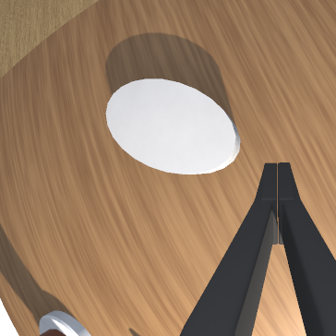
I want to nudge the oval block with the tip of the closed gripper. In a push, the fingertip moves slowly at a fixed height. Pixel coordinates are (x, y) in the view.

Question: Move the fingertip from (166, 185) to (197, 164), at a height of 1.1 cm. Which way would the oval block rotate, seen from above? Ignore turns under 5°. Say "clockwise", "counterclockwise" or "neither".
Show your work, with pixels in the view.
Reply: In the view, it goes mostly right.
The center of mass is at (169, 126).
The push's line passes below the center of mass.
Pushing right, below the center of mass, turns it counterclockwise.
Answer: counterclockwise
